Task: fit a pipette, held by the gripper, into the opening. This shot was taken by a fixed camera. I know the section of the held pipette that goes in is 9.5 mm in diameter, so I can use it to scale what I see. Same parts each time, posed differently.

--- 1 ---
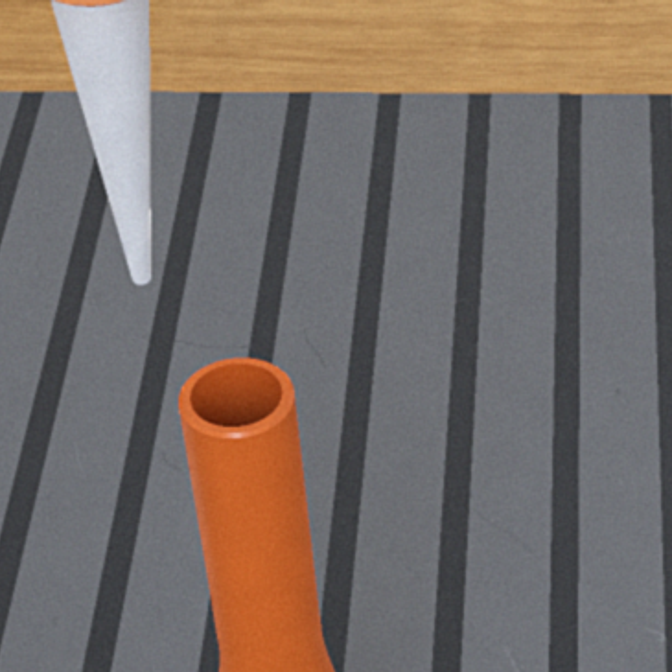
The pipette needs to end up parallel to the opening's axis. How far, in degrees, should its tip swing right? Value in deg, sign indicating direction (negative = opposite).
1.2
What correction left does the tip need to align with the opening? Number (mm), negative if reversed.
-7.9
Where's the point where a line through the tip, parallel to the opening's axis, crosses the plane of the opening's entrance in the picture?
(161, 392)

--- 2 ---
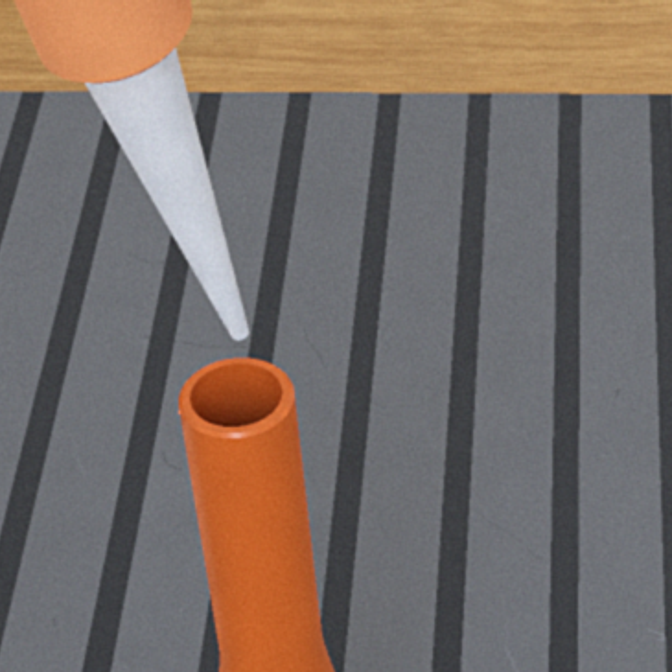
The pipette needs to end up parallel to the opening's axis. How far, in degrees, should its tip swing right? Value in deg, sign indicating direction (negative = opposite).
-10.6
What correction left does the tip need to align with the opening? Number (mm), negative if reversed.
1.3
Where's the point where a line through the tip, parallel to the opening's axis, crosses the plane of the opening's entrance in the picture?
(249, 403)
